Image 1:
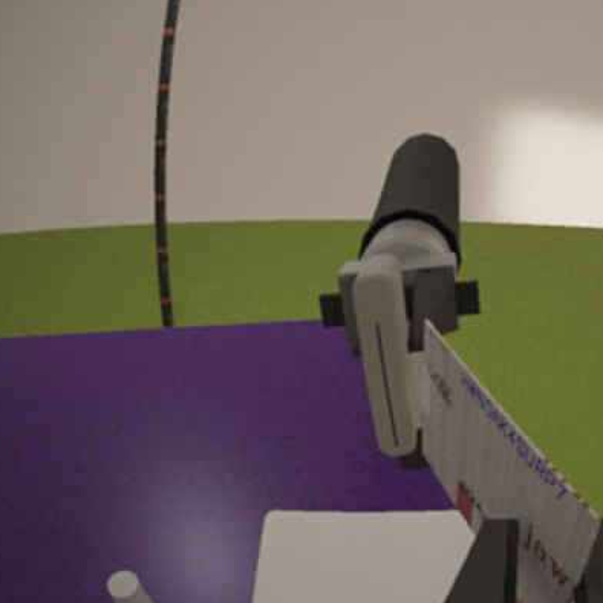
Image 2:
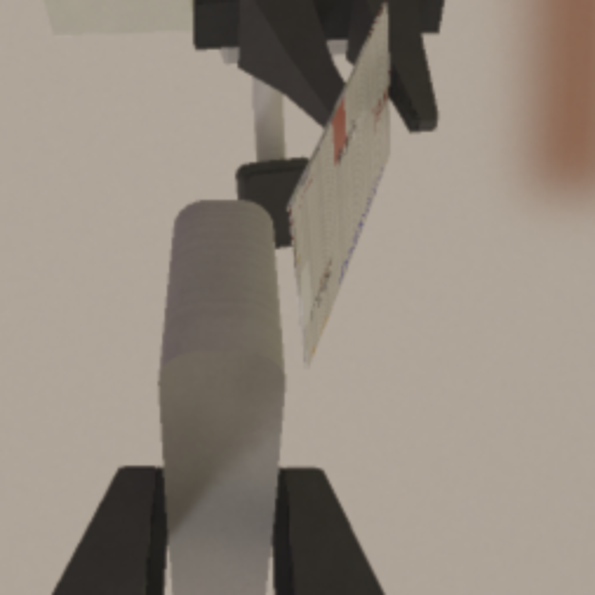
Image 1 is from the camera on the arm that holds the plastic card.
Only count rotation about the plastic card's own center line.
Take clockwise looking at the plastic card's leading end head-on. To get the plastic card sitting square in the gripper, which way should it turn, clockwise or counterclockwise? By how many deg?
clockwise, 10 deg

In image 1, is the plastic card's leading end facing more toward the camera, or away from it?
away
